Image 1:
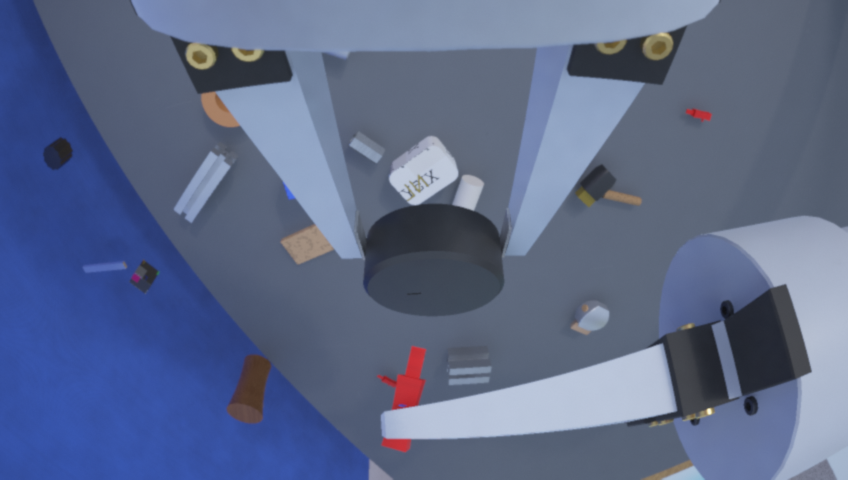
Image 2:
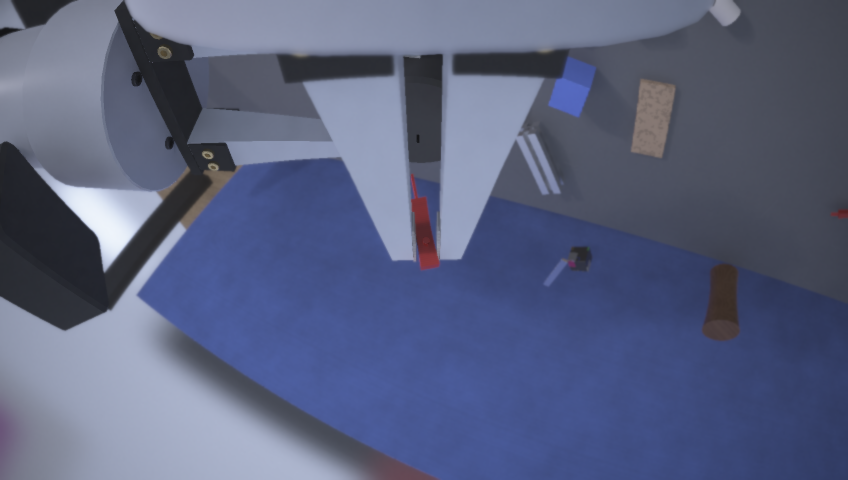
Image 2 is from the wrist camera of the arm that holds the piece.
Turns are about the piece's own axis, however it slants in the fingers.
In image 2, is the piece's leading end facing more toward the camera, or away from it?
Away
